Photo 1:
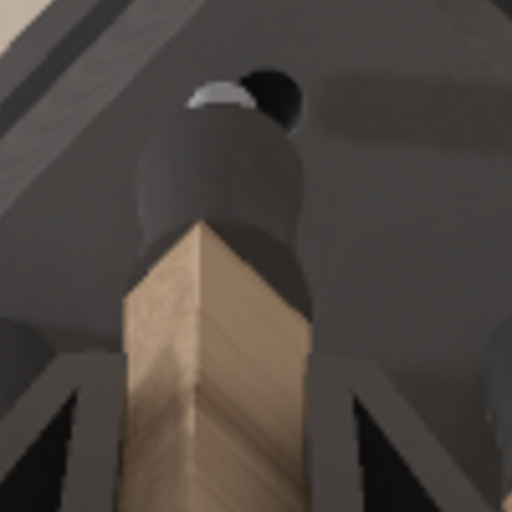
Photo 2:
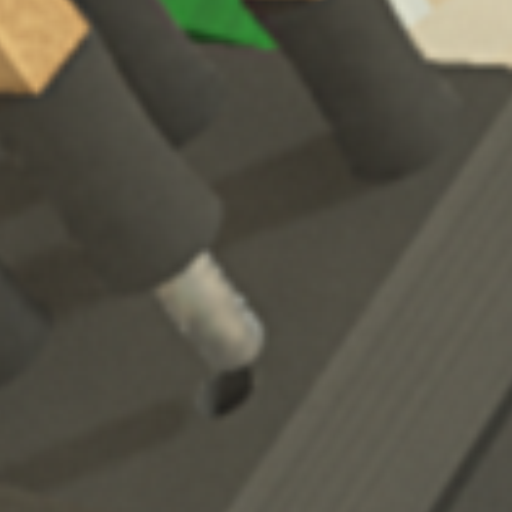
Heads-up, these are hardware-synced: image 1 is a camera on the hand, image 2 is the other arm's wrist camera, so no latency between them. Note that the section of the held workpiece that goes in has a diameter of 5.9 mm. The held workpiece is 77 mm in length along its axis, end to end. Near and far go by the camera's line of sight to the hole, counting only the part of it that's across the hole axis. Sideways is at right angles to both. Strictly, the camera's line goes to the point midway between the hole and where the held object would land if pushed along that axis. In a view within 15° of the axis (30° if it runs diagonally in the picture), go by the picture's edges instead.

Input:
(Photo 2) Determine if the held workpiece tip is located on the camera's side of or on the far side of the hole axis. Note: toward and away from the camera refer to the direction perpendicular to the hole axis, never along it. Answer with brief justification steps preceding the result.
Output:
Photo 2: tip at (236, 348), hole at (225, 391)
Photo 1: tip at (221, 116), hole at (267, 106)
Let g be the gap along the axis, d the offset away from photo 2's camera, and s the offset to the right in photo 2
s ≈ 3.3 mm
In photo 2 it looks 2.5 mm out along the axis: 0.8 g + 0.6 d - 0.01 s = 2.5
In photo 1 it looks 0.6 mm out along the axis: 0.34 g + 0.9 d + 0.27 s = 0.6
Solving: g = 4.8 mm, d = -2.1 mm
Answer: camera's side
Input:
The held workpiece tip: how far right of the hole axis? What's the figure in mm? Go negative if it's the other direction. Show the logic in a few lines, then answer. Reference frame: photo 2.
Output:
Tip at (236, 348), hole at (225, 391)
Gap along the axis ≈ 4.7 mm
Pushed straight in, it lands at (261, 380)
Its miss has a component of 35.2 px right
Scale that way ≈ 10.66 px/mm
Offset = 35.2 / 10.66 = 3.3 mm
Answer: +3.3
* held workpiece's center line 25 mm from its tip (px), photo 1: (218, 242)
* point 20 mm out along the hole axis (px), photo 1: (269, 201)
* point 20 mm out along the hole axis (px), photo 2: (114, 247)
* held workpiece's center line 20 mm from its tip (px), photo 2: (125, 197)
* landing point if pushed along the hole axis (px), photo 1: (222, 95)
